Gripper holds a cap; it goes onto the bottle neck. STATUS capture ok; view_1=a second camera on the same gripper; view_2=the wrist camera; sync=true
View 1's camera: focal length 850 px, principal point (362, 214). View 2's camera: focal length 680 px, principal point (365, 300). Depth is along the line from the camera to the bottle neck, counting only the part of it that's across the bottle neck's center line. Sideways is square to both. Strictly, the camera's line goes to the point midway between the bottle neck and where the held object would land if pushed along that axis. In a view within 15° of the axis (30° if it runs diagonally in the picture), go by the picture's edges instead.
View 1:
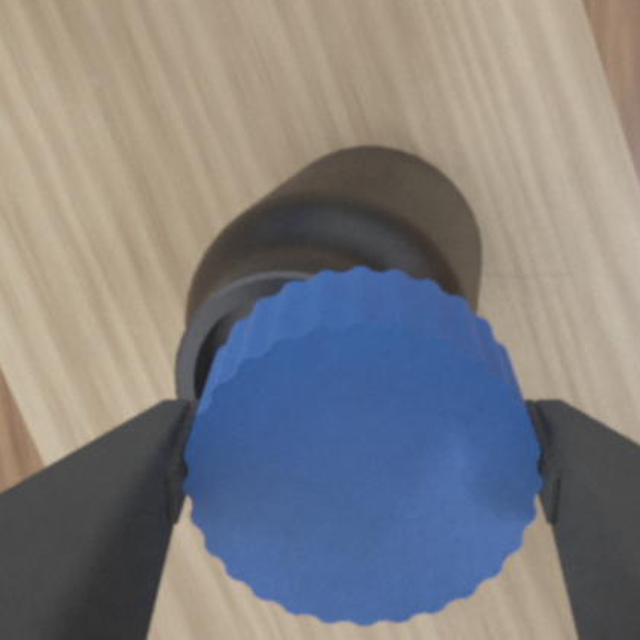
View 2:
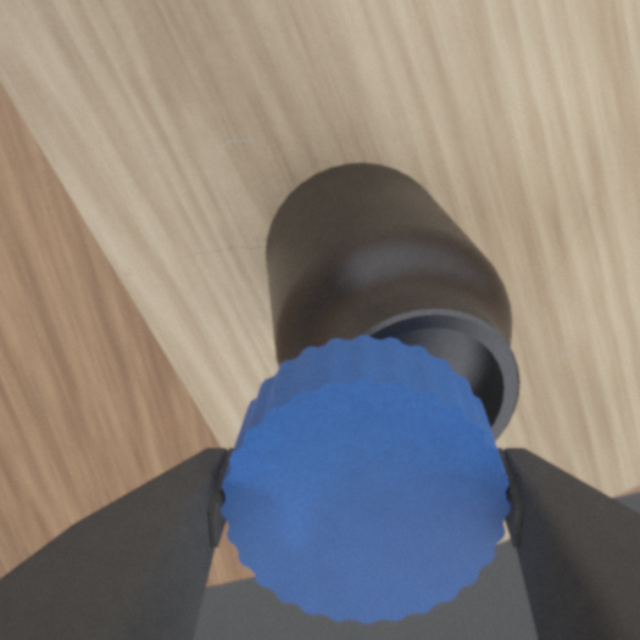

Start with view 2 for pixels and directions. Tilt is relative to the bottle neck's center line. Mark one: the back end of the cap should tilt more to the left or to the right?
right
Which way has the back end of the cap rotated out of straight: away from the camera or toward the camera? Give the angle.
Toward the camera, 9°
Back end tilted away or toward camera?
toward
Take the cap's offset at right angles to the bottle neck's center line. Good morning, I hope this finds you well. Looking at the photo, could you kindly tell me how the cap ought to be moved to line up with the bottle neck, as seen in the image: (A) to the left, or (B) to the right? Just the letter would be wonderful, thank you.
B
